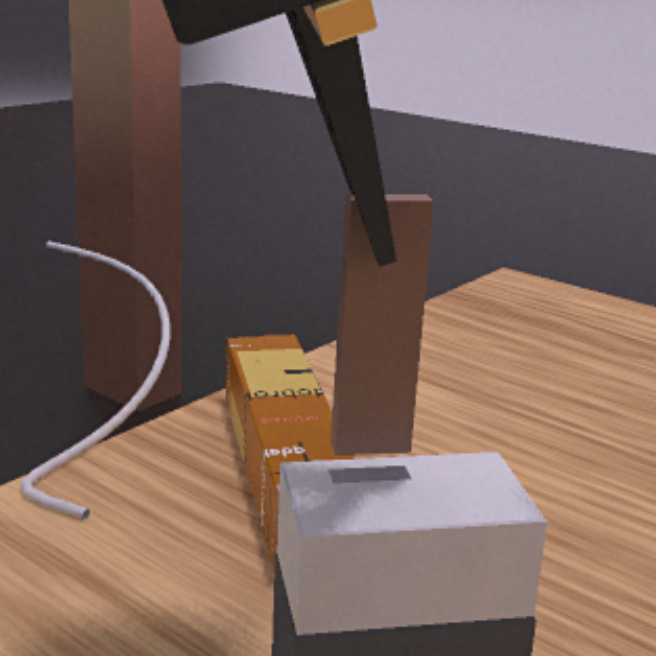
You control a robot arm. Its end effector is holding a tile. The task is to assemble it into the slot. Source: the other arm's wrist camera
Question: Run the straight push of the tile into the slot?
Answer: Yes. It's lined up and straight, so push it straight in.
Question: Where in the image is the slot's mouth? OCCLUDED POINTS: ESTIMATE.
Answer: x=369, y=474
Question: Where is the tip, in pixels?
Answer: x=370, y=448
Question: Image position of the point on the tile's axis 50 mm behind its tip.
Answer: x=384, y=271
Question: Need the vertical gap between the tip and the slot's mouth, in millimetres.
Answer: 7.8 mm
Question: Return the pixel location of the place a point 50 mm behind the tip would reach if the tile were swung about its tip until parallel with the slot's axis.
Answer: x=382, y=271
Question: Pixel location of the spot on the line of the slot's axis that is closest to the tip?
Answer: x=371, y=448
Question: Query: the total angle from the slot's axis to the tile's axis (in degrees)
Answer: 1°
